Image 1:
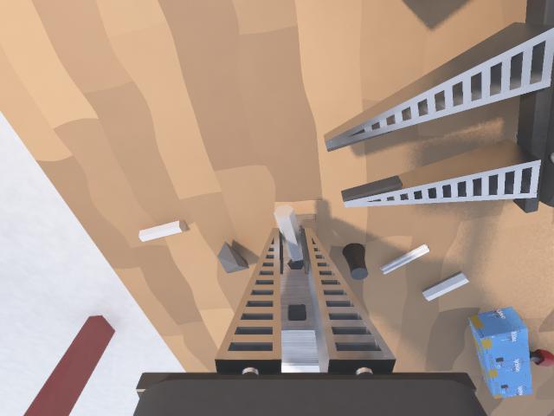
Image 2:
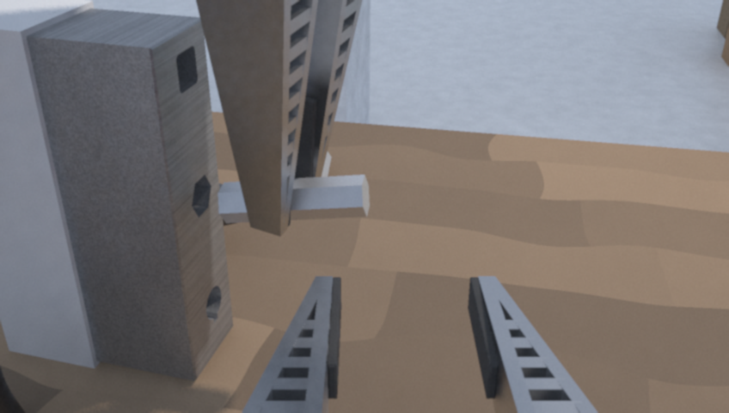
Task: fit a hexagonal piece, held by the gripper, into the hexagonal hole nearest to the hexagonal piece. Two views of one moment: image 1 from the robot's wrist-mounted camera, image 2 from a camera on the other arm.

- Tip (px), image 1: (297, 254)
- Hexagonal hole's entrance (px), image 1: (296, 263)
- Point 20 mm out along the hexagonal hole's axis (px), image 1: (294, 240)
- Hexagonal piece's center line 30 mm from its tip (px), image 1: (287, 222)
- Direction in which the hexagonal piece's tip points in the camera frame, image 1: [0.24, 0.73, 0.64]
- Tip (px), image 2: (225, 202)
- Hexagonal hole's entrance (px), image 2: (201, 196)
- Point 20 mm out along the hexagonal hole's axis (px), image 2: (270, 205)
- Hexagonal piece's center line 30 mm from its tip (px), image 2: (333, 197)
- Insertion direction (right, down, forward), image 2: [-0.96, -0.13, 0.23]
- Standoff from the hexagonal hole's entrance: 7 mm
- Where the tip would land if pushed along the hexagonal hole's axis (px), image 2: (200, 199)
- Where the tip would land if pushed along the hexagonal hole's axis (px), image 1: (297, 262)
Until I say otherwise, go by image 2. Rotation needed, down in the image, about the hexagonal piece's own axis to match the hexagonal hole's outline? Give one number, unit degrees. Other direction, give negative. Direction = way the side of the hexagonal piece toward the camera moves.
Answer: -3
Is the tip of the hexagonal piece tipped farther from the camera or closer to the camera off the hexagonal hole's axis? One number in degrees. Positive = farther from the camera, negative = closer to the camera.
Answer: -2
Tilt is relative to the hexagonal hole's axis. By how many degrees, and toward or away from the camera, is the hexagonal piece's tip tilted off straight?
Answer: 2 degrees, toward the camera.
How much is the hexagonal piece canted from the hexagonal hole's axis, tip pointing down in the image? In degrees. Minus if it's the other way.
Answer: 10
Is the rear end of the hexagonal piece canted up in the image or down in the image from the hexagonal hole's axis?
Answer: Up
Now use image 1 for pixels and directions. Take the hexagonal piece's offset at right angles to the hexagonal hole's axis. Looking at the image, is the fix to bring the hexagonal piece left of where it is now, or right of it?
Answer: The fix is to bring it left.
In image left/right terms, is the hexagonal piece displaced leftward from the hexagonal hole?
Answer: No
